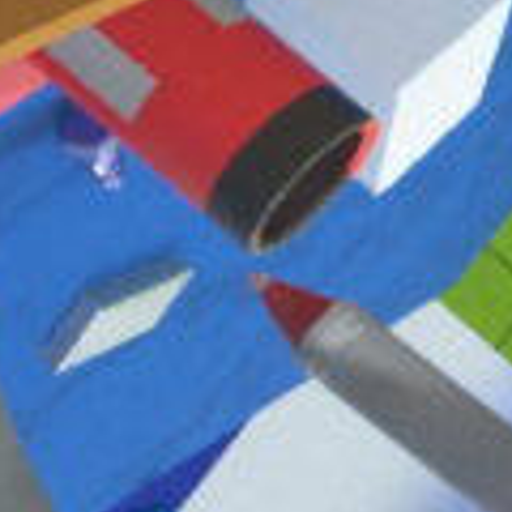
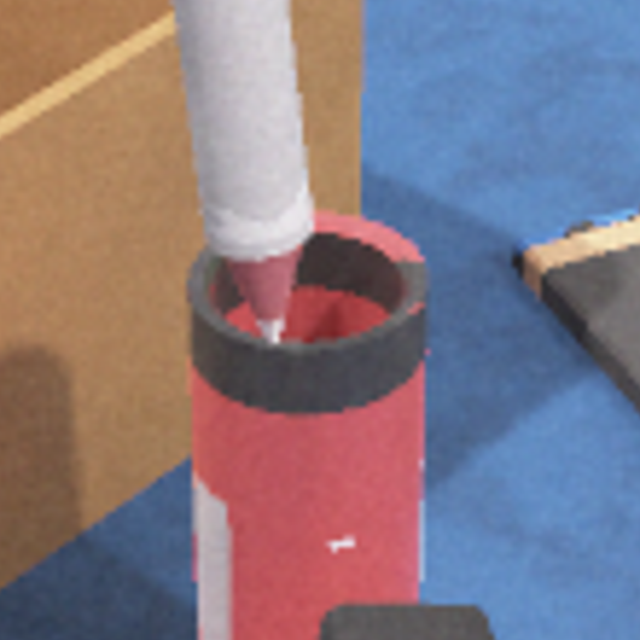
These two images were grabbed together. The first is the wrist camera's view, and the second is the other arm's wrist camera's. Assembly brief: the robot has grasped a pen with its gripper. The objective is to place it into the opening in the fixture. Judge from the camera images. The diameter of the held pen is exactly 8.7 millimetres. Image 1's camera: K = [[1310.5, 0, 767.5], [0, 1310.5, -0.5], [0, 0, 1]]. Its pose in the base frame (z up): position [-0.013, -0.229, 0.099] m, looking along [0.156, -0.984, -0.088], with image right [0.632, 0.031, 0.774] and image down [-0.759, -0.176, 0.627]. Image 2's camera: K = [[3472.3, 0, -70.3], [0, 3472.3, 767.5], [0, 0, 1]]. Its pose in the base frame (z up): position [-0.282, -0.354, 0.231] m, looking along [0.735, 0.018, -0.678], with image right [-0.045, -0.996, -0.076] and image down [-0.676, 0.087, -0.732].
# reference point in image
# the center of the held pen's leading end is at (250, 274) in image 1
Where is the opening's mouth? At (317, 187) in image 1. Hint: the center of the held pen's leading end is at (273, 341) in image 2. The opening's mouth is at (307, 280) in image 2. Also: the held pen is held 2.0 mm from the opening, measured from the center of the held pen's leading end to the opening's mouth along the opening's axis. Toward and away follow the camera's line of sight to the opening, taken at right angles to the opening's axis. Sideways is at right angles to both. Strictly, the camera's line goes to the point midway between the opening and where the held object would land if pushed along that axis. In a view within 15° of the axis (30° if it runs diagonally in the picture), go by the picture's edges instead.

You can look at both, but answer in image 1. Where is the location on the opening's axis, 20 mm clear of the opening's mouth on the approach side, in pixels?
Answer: (446, 298)
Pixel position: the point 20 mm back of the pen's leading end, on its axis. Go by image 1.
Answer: (388, 382)
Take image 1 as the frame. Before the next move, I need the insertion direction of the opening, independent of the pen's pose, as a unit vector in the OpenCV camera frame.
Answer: [-0.77, -0.63, 0.09]
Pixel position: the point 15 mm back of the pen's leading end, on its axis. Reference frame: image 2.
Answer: (253, 182)
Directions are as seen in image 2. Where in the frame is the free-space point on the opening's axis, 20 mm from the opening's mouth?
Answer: (306, 75)
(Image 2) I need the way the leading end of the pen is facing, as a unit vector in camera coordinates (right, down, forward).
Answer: [0.17, 0.77, 0.62]
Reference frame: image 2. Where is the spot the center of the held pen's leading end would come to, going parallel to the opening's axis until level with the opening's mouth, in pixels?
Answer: (273, 361)
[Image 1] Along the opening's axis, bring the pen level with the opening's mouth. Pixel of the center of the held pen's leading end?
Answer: (237, 263)
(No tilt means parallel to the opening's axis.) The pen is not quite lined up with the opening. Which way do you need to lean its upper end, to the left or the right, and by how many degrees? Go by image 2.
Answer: To the right, 6°
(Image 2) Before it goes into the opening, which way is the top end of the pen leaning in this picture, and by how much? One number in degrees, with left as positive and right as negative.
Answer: 6°
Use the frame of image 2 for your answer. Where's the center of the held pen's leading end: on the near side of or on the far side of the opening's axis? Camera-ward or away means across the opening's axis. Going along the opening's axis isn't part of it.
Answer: near side
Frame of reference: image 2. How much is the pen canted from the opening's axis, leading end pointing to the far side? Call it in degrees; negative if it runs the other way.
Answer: -3
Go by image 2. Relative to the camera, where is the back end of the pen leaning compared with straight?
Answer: Away from the camera
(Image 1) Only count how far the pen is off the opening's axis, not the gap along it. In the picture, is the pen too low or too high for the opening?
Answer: It's too low in the picture.
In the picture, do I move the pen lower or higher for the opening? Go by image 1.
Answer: Move it higher in the picture.
